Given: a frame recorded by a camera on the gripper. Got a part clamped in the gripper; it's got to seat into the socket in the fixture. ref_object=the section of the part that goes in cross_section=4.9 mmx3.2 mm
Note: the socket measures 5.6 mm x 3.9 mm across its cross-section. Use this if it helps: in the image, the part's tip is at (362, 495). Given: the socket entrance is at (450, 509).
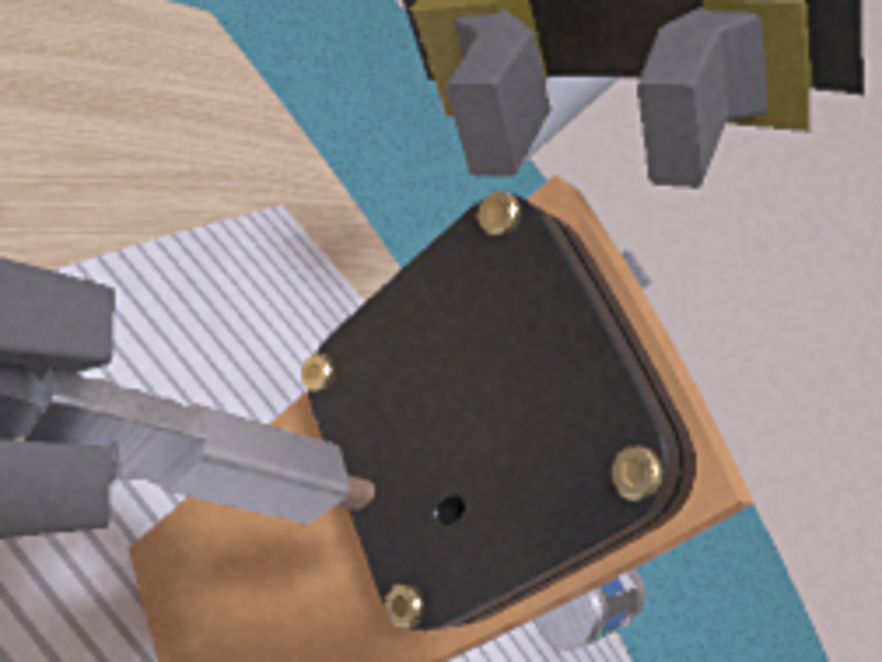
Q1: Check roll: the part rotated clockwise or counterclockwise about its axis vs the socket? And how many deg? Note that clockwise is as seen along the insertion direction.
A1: Can't tell exactly from this view: somewhere between 22.0 degrees clockwise and 11.0 degrees counterclockwise. I'd look again from closer, or from another side.
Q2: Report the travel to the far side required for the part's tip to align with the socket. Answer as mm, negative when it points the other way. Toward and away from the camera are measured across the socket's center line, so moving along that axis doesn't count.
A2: 1.0
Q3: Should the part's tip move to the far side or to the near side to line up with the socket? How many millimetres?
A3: 1.0 mm to the far side
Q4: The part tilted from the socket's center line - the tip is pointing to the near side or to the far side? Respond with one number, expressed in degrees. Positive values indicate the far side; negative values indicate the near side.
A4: -5.5
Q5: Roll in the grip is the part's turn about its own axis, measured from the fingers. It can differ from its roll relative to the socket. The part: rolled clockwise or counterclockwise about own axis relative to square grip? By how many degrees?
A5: Unclear from this view: probably between 7.0 degrees counterclockwise and 40.0 degrees counterclockwise. I'd look again from closer, or from another side.
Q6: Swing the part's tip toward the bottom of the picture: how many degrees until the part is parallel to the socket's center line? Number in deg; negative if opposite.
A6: -9.4
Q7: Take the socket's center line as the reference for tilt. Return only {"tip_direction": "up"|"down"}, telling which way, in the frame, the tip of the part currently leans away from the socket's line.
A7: {"tip_direction": "down"}
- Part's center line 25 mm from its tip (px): (207, 454)
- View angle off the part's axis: 48.3 degrees
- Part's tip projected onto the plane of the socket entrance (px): (455, 500)
